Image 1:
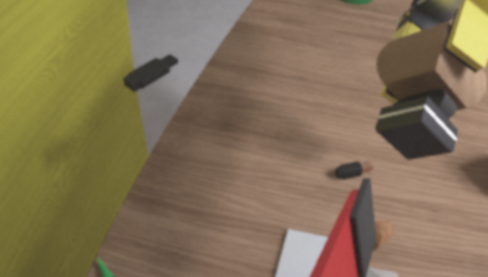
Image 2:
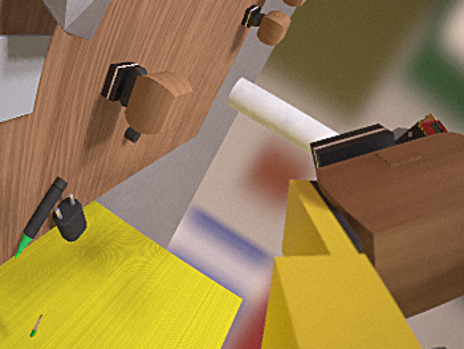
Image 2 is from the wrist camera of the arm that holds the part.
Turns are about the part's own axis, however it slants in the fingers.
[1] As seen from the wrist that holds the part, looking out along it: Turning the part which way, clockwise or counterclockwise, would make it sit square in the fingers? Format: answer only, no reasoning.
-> clockwise
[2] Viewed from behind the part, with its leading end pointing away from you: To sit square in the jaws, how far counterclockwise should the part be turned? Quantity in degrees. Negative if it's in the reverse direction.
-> -19
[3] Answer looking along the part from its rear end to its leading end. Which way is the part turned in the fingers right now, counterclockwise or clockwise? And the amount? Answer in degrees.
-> counterclockwise, 19 degrees
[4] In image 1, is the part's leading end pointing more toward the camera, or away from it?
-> toward
